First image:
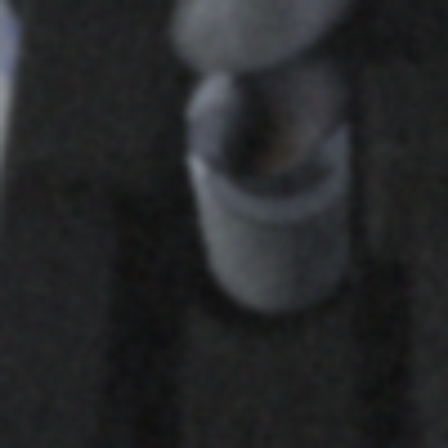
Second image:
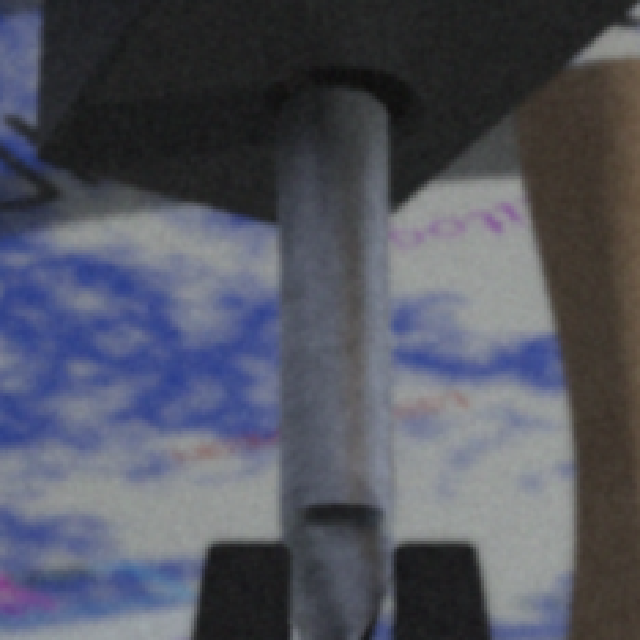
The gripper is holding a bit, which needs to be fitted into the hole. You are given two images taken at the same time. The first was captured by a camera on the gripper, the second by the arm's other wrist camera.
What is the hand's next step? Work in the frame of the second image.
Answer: Move the bit 0.8 mm farther from the camera. Then slide it straight in.
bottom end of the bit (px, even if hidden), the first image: (280, 242)
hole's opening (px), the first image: (268, 229)
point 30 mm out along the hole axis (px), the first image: (265, 122)
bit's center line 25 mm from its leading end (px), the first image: (277, 163)
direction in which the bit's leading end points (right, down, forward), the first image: [0.01, 0.24, 0.97]
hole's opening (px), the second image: (341, 114)
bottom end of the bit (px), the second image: (332, 110)
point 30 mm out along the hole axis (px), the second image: (344, 491)
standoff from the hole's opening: 0.2 mm
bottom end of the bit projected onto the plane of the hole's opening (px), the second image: (332, 108)
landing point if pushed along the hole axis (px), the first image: (280, 243)
